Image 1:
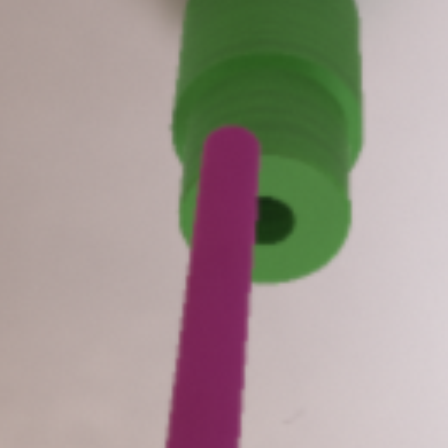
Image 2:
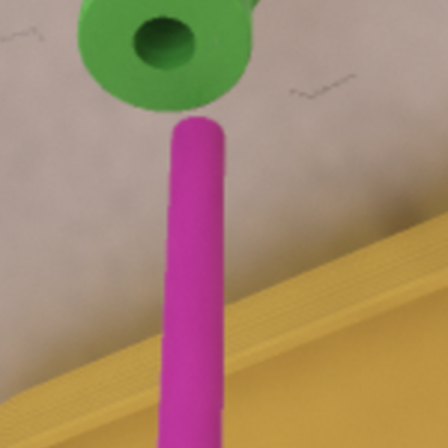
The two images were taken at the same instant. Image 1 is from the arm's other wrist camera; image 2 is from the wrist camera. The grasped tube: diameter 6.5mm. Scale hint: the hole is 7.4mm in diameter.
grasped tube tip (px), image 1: [231, 150]
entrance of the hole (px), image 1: [264, 221]
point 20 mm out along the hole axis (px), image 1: [260, 338]
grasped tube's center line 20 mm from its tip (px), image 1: [221, 254]
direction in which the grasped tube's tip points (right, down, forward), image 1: [0.05, -0.51, 0.86]
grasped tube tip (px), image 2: [198, 136]
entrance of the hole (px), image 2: [164, 43]
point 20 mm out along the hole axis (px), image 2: [154, 150]
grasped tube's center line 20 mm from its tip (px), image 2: [194, 257]
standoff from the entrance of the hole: 0.21 cm
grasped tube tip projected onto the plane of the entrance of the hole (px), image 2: [198, 125]
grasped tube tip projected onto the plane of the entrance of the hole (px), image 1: [232, 139]
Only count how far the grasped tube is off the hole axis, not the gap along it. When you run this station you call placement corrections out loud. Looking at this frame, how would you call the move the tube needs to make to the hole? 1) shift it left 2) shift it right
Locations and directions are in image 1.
2
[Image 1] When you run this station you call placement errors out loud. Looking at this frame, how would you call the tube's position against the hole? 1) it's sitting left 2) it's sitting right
1
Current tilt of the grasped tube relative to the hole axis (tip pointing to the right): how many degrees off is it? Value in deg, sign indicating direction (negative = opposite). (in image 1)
1
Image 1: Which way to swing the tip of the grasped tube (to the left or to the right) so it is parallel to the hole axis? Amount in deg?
1° left
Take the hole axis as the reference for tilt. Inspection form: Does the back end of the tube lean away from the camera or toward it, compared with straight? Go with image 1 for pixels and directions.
The back end leans 4° toward the camera.
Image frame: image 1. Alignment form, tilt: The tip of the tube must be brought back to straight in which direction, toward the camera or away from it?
The tip must be brought back 4° toward the camera.
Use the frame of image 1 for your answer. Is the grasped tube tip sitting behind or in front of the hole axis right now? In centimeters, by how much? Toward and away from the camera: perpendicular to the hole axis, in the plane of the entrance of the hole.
1.17 cm in front
